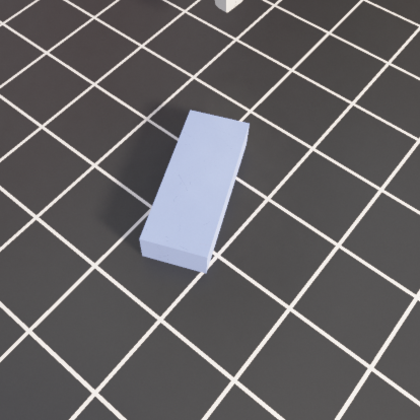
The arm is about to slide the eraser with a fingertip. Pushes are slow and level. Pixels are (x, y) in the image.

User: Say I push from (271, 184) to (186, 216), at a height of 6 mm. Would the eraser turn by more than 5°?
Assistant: Yes
